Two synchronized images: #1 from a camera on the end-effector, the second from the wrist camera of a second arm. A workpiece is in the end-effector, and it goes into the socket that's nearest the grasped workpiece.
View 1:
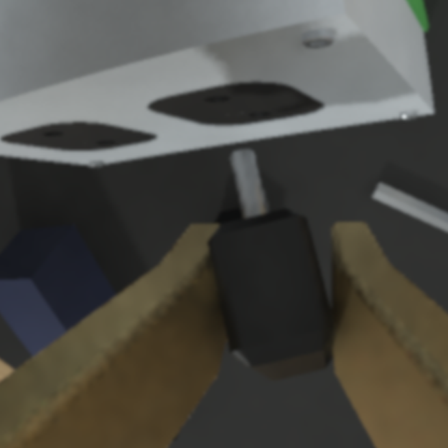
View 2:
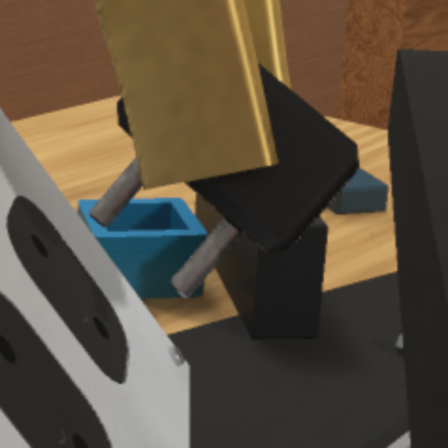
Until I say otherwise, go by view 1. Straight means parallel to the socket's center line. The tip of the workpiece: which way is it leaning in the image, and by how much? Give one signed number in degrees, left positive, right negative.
7.6°

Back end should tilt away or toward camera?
away

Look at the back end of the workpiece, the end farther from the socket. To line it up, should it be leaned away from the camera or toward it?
Away

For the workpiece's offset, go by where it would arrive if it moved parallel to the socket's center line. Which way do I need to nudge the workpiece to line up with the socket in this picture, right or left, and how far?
Left, 0.6 mm

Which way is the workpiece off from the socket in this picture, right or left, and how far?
Right, 0.6 mm

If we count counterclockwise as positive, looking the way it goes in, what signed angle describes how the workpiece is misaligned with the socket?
-20.5°

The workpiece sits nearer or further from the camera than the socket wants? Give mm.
Further, 1.5 mm.

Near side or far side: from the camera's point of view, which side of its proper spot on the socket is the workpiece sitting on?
Far side

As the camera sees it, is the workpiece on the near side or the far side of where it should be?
the far side
